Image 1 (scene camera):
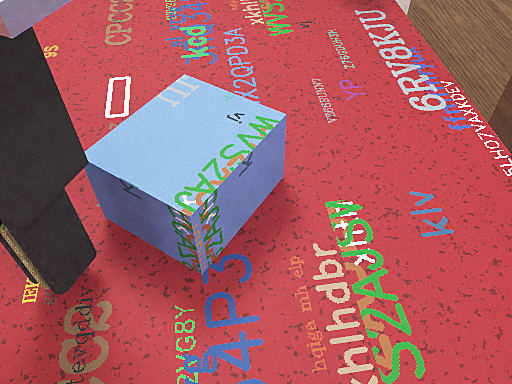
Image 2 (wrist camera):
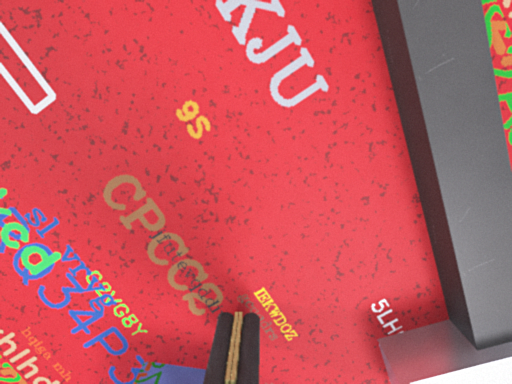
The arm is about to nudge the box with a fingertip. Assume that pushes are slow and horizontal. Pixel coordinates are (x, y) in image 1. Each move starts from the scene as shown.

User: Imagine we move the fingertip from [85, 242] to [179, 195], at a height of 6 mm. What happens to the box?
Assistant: It slides along with almost no turn.

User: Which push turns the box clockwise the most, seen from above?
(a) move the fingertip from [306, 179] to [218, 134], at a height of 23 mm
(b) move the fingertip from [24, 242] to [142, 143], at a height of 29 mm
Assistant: (b)
